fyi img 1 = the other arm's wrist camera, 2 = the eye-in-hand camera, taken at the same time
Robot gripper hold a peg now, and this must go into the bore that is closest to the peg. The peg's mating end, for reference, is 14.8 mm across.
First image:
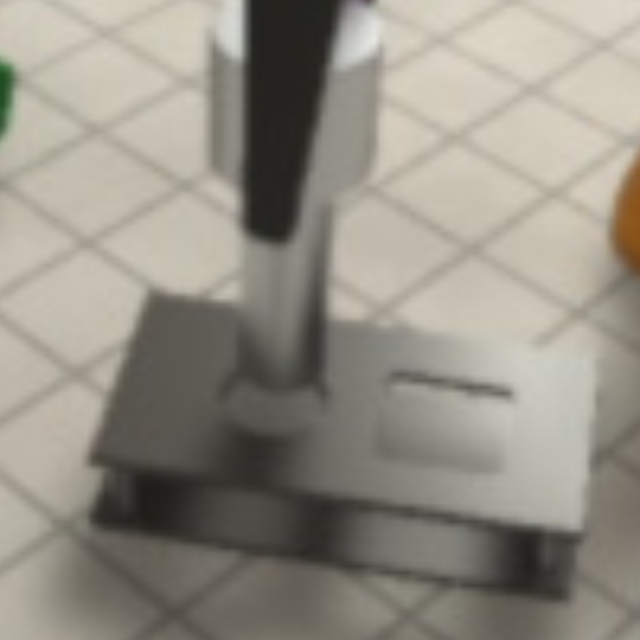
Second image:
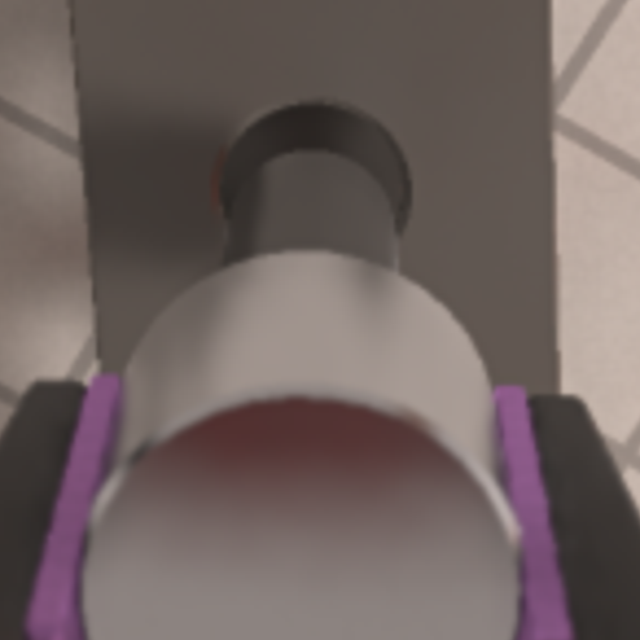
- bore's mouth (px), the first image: (273, 396)
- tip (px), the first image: (281, 363)
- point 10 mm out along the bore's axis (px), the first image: (276, 352)
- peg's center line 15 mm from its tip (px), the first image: (284, 293)
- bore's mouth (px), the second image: (310, 194)
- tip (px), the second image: (311, 230)
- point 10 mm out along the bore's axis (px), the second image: (309, 229)
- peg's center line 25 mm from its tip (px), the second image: (308, 334)
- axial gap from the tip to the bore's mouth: 8 mm
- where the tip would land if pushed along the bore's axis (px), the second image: (312, 203)
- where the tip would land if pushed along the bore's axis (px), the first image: (279, 396)
